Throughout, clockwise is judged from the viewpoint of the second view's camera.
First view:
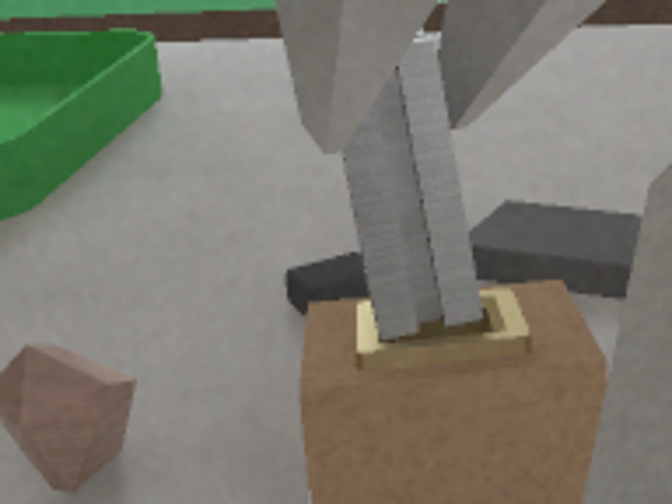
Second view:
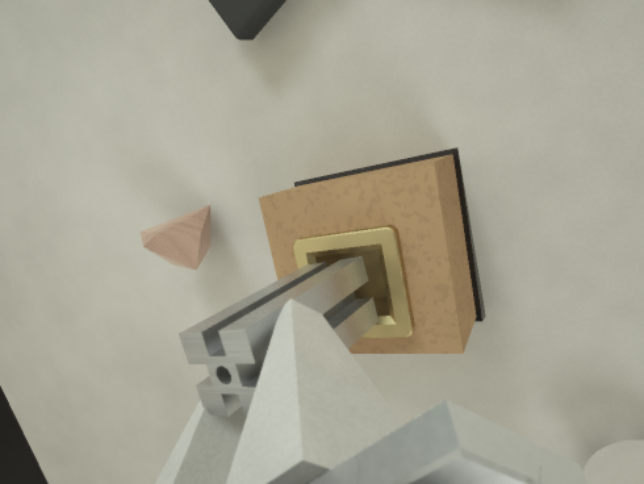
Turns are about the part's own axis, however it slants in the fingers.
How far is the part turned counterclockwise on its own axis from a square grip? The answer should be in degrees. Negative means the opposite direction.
-31

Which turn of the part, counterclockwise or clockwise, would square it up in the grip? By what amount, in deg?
31° counterclockwise
